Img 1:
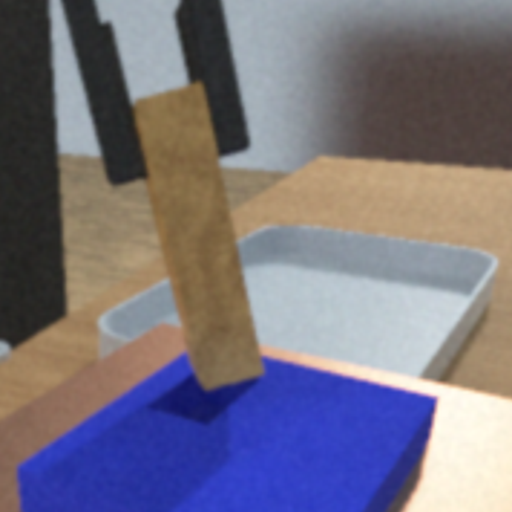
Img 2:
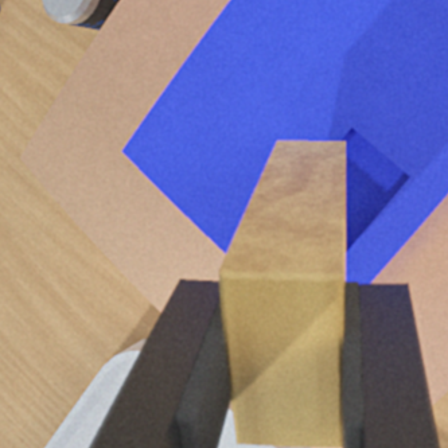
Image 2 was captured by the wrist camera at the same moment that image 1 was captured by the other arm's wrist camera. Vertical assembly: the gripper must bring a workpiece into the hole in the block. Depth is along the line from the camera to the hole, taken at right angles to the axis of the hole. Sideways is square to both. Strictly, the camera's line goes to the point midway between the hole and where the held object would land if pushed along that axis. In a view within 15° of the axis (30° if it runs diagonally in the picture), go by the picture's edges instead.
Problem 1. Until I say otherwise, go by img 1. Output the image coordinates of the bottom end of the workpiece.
(225, 370)
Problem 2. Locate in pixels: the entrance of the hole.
(205, 392)
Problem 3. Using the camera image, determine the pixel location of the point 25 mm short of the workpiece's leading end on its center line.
(205, 284)
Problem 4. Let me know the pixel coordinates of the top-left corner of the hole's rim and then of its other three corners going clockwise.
(145, 407), (204, 364), (261, 378), (207, 425)
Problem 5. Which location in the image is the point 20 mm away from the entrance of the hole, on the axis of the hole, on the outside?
(208, 327)
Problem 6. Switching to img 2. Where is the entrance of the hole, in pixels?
(339, 201)
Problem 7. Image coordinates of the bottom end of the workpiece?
(312, 200)
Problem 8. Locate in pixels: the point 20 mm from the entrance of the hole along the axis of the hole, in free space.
(318, 213)
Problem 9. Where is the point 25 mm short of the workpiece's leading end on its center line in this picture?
(305, 239)
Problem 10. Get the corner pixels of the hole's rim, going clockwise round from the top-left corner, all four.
(351, 127), (410, 176), (328, 273), (272, 224)
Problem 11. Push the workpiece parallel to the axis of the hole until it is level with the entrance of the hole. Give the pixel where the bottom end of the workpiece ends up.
(320, 196)
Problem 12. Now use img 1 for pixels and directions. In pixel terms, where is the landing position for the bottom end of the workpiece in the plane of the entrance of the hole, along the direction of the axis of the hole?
(224, 393)
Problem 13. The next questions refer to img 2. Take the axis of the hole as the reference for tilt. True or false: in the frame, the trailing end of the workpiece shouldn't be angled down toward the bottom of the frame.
True
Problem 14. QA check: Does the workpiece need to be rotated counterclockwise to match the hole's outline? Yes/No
No
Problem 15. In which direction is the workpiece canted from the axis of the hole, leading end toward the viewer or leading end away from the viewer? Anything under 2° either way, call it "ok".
Away
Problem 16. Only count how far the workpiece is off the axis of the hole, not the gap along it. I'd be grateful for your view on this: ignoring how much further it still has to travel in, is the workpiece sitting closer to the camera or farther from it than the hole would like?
farther
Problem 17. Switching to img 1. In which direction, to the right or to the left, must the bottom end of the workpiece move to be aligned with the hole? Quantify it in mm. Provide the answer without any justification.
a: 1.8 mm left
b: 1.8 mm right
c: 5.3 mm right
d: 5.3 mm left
d
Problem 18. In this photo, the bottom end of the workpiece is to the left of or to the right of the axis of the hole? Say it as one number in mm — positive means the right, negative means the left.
5.3
